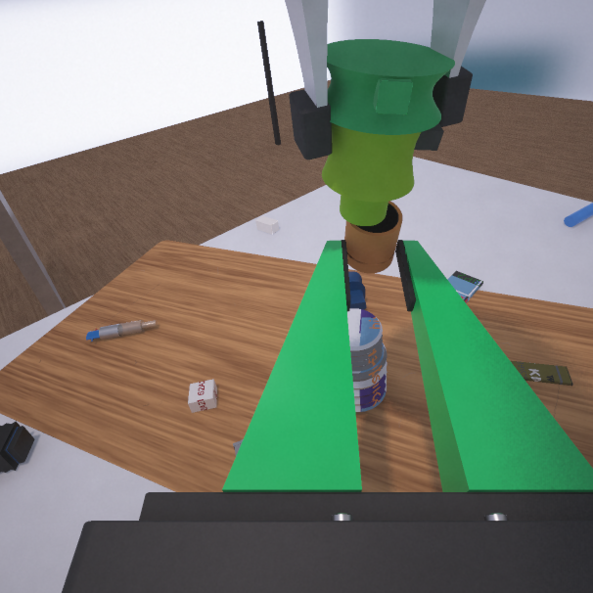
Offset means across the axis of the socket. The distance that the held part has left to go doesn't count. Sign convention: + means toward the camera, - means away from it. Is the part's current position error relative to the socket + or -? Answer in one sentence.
The error is +.

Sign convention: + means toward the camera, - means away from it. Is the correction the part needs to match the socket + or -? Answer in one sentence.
The correction is -.

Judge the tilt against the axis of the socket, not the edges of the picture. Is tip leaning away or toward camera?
toward

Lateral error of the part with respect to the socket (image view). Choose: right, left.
Left

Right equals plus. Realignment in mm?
4.7 mm

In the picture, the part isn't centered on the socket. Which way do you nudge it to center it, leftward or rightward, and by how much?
Rightward, 4.7 mm
